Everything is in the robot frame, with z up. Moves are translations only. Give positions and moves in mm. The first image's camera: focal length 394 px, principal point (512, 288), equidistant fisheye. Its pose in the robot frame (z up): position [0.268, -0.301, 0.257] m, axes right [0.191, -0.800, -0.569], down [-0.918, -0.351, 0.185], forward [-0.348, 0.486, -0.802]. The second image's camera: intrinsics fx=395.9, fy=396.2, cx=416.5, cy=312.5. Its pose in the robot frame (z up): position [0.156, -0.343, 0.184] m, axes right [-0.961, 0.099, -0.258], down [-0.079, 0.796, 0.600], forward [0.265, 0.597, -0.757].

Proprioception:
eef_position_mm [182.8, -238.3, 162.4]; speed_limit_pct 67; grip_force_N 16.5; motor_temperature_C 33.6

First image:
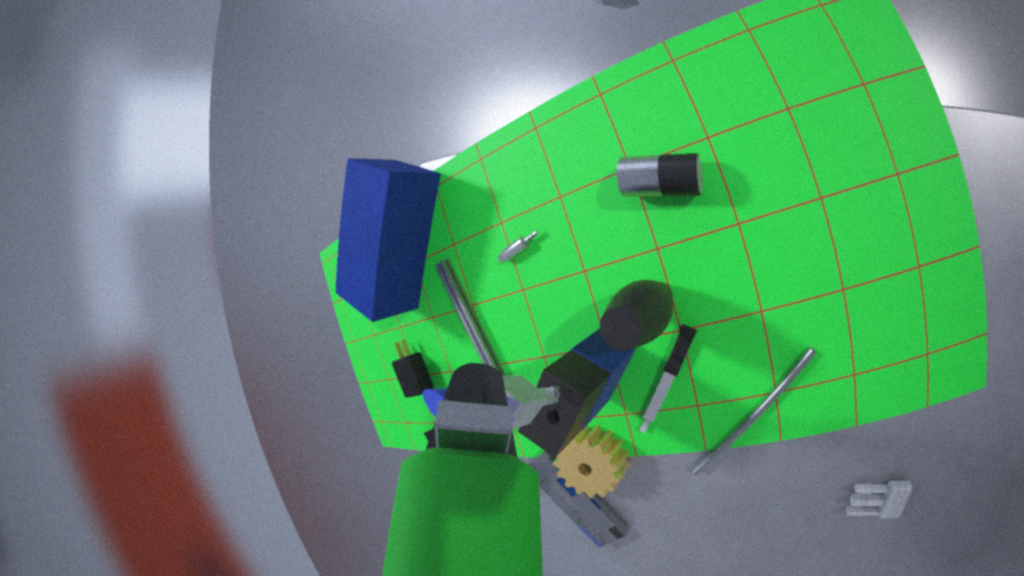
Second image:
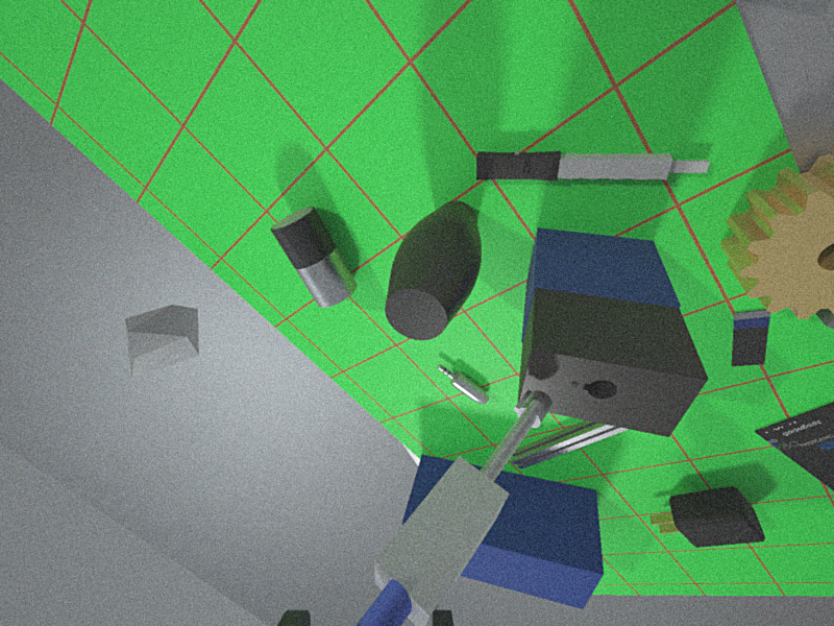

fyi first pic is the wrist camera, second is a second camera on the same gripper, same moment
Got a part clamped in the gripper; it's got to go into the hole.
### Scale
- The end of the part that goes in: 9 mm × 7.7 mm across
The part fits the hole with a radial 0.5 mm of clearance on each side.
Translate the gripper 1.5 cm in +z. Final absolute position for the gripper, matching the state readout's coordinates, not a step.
[182.8, -238.3, 177.4]
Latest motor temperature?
33.6 C
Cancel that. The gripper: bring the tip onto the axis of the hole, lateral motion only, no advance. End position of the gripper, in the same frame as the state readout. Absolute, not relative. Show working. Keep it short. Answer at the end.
Now at [182.8, -238.3, 162.4]
Move by [-18.3, -2.3, 0.0]
x: 182.8 - 18.3 = 164.5
y: -238.3 - 2.3 = -240.6
z: 162.4 + 0.0 = 162.4
Answer: [164.5, -240.6, 162.4]
